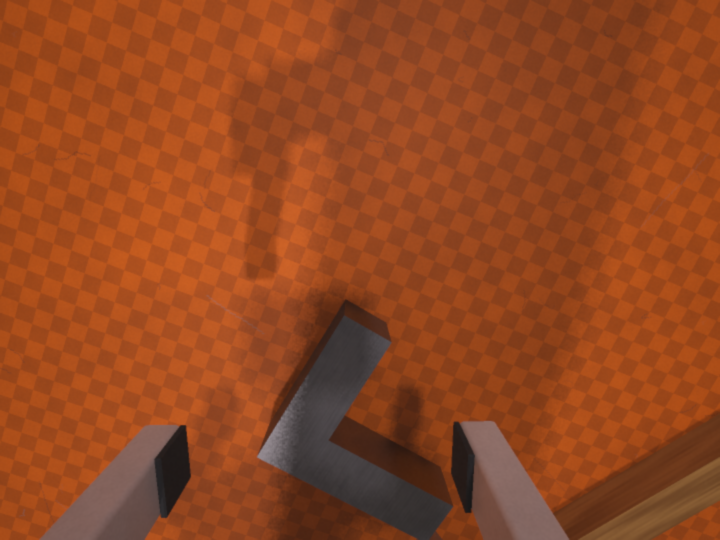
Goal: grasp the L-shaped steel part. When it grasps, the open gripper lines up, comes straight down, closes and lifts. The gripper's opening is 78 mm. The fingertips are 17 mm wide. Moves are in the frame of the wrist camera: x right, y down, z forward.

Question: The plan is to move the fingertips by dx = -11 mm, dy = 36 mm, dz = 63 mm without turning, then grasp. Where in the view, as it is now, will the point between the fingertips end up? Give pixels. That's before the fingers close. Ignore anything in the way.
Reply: [310, 463]

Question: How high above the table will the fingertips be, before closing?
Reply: 30 mm

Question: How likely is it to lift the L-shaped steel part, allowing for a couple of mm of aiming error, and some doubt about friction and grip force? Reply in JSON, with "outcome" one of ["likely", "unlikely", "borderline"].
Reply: {"outcome": "unlikely"}

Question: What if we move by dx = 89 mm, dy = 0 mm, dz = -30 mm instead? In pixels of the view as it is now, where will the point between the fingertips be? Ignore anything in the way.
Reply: [715, 515]

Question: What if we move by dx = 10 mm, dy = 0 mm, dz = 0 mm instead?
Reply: [353, 449]

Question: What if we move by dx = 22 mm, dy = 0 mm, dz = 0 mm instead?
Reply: [394, 449]
